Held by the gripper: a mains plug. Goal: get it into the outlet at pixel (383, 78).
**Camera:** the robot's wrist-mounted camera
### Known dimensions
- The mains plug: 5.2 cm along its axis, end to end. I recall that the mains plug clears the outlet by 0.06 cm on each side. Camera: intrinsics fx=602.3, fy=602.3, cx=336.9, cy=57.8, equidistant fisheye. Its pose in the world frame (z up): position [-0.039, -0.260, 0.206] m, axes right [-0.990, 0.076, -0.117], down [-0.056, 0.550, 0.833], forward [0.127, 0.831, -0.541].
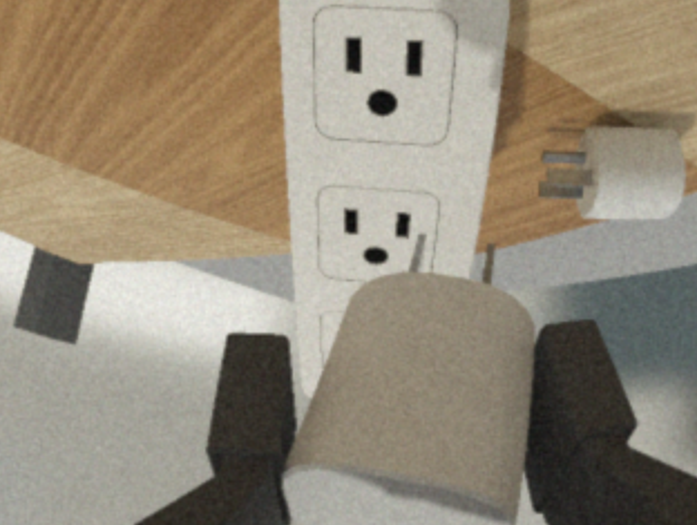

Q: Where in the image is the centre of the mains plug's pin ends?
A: (452, 268)
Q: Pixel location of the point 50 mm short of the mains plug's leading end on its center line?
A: (396, 511)
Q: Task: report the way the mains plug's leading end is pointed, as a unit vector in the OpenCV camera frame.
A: [0.28, -0.43, 0.86]
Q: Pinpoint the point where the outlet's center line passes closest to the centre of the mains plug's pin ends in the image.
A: (370, 159)
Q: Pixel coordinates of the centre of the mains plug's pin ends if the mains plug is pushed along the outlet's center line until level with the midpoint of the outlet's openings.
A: (450, 176)
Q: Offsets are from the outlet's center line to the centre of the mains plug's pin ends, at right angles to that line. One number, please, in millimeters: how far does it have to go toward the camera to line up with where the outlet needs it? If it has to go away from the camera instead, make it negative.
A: +24.6 mm
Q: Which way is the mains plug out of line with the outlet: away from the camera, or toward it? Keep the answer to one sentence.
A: It is out of line away from the camera.
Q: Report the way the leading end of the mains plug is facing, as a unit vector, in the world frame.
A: [-0.14, 0.50, -0.85]
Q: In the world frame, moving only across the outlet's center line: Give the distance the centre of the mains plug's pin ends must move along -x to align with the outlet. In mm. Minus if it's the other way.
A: -16.4
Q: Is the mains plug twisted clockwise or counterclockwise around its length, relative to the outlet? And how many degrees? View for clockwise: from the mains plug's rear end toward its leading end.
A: 0 deg
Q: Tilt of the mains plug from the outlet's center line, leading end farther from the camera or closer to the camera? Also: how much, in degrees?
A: closer, 1 deg
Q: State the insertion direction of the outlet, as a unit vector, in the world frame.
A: [0.00, 0.53, -0.85]
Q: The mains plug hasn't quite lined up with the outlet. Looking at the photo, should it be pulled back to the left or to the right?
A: It should be pulled back to the left.
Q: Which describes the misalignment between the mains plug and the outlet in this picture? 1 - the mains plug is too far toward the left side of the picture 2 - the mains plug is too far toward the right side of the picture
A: 2
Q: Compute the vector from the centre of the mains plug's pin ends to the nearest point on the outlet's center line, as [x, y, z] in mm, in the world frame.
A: [16.4, -20.5, -12.9]
